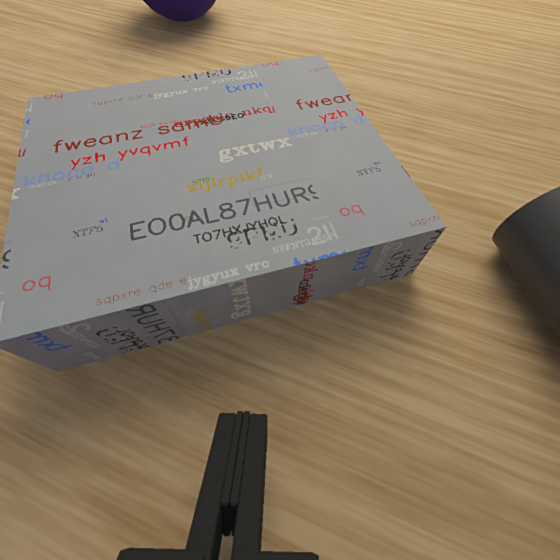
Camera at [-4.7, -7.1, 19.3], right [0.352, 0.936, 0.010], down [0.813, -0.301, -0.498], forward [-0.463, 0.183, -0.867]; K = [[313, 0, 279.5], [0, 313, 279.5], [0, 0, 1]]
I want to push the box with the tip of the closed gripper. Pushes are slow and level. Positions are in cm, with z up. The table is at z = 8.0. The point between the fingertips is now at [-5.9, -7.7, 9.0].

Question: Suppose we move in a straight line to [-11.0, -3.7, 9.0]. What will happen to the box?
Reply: It slides, and turns counterclockwise by about 10° (seen from above).
